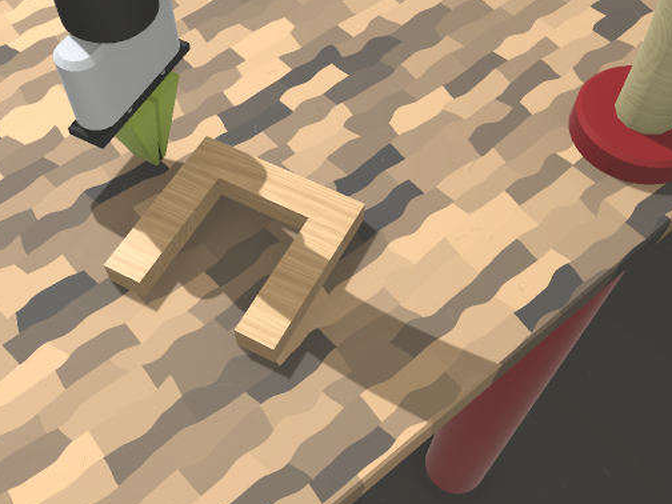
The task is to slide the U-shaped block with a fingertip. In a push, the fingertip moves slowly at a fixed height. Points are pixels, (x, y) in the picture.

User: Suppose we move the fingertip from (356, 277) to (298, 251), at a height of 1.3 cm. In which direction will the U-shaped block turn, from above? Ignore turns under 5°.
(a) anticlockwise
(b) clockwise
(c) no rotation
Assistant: c
